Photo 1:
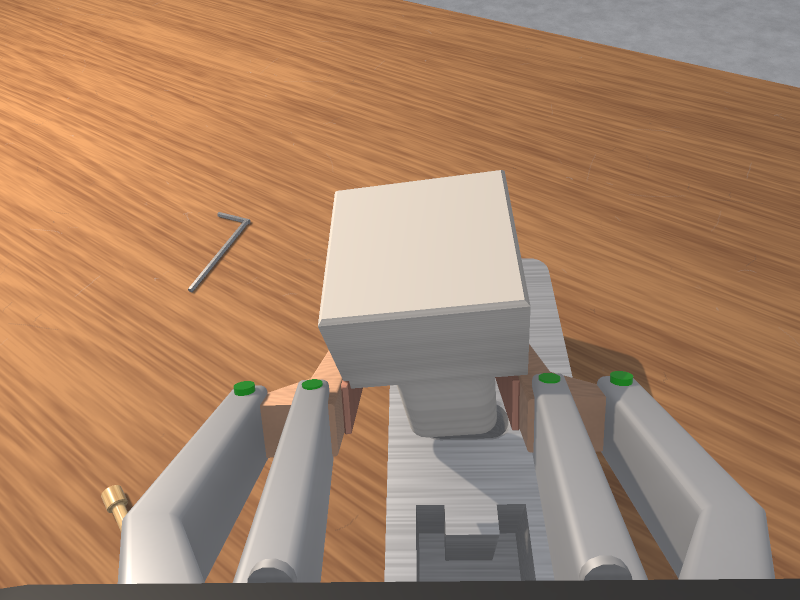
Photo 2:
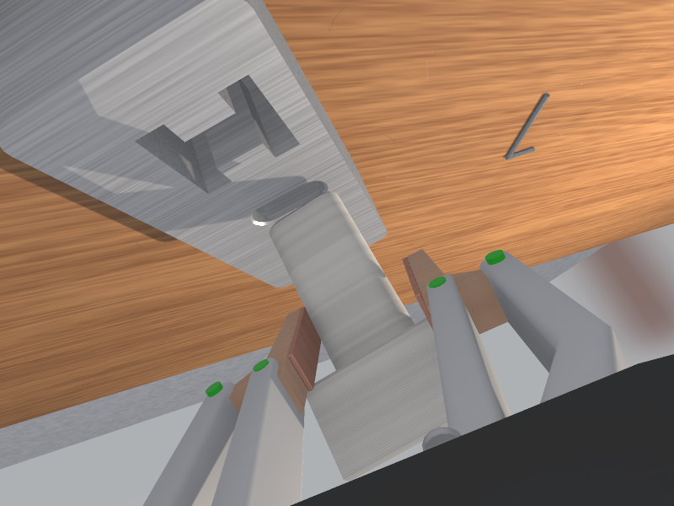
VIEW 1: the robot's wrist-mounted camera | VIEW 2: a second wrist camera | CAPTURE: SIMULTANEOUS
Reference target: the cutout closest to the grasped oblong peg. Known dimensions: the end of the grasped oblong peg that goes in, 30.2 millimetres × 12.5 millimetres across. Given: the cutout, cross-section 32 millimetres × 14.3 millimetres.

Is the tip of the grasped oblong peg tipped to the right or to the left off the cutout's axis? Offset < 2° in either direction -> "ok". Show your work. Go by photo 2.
Tip at x=302, y=213
50 mm back along its center line: x=364, y=328
If it were straight, that would be at x=351, y=334
The difference has a component of 14.6 px to the right
At about 2.97 px/mm, that's 14.6 / 2.97 = 4.9 mm
Its rear end leans asin(4.9 / 50) = 6° that way, so its tip points to the left
Answer: left
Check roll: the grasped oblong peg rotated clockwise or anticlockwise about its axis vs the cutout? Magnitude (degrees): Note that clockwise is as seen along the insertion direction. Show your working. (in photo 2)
Across its tip, its midline runs from x=272, y=232 to x=332, y=193
Matched to the cutout, that would run from x=272, y=232 to x=333, y=193
So it's rolled about 0°
Answer: 0°
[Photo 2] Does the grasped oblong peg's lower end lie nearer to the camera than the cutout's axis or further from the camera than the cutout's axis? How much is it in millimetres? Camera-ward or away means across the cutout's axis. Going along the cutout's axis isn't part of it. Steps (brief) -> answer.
Photo 2: tip at x=302, y=213, cutout at x=289, y=204
Photo 1: tip at x=452, y=420, cutout at x=464, y=418
Let g be the gap along the axis, d the offset away from photo 2's camera, and s the offset to the right in photo 2
s ≈ 3.4 mm
In photo 2 it looks 5.0 mm out along the axis: 0.87 g + 0.5 d - 0.01 s = 5.0
In photo 1 it looks -0.8 mm out along the axis: 0.45 g + 0.89 d + 0.08 s = -0.8
Solving: g = 9.1 mm, d = -5.8 mm
Answer: nearer, 5.8 mm
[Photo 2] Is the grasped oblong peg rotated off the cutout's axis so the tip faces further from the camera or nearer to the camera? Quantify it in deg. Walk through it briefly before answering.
Tip at x=302, y=213
50 mm back along its center line: x=364, y=328
If it were straight, that would be at x=351, y=334
The difference has a component of 0.7 px nearer to the camera
At about 0.63 px/mm, that's 0.7 / 0.63 = 1.1 mm
Its rear end leans asin(1.1 / 50) = 1° that way, so its tip points further from the camera
Answer: further, 1°
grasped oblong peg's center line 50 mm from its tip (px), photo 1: x=437, y=337
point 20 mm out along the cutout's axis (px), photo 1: x=466, y=391
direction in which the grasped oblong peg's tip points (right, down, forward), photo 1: [0.16, 0.63, 0.76]
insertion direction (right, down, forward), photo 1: [0.06, 0.63, 0.77]
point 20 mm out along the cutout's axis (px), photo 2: x=306, y=246
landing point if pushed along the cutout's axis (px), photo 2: x=294, y=193
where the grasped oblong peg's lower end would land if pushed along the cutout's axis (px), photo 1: x=452, y=432
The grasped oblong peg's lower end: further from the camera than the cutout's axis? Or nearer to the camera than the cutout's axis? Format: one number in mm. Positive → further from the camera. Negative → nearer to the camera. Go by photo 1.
-5.5
